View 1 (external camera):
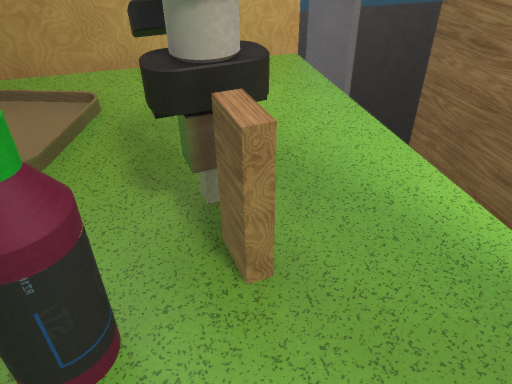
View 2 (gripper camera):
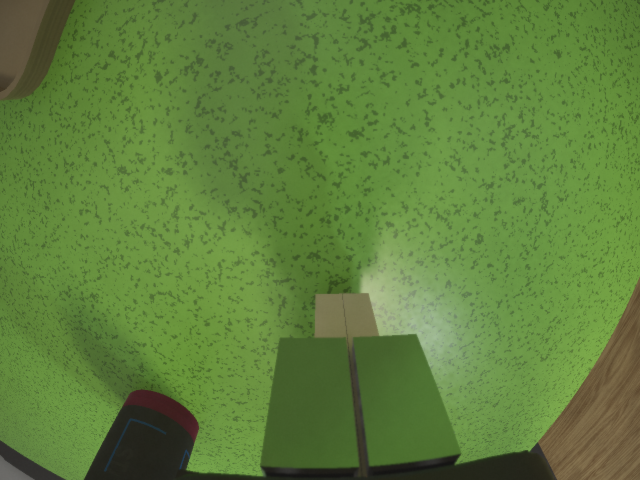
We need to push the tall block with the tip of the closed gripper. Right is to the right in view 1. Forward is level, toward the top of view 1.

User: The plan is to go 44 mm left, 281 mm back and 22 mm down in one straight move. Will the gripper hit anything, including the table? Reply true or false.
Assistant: true
